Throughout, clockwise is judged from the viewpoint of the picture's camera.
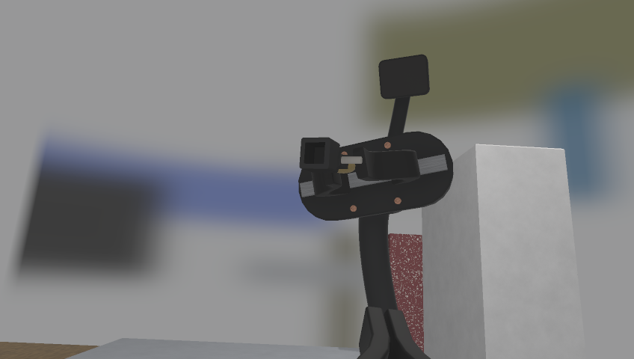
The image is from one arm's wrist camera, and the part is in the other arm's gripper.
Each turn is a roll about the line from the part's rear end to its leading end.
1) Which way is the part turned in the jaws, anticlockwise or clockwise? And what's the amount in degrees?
13° clockwise
